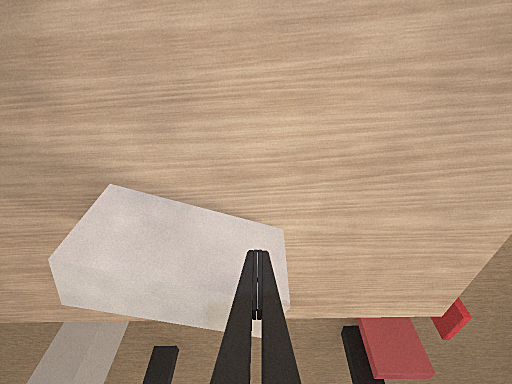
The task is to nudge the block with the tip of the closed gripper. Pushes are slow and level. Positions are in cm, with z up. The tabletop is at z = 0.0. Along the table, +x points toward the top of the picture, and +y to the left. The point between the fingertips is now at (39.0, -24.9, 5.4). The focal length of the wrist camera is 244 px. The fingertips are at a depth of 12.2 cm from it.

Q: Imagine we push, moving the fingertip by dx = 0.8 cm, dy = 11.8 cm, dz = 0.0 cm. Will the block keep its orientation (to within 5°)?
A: Yes.

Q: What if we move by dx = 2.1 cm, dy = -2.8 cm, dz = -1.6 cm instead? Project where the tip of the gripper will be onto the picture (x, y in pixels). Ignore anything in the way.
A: (314, 202)

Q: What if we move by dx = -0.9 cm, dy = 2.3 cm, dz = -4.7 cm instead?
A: (224, 205)

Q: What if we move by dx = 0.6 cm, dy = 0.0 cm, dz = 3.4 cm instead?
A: (256, 319)

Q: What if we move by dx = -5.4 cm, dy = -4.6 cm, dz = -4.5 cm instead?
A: (318, 251)

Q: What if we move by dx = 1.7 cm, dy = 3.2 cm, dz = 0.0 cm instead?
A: (189, 231)

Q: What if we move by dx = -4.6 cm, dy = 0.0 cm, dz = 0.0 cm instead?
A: (257, 301)

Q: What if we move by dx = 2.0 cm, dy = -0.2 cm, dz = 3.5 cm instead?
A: (261, 302)
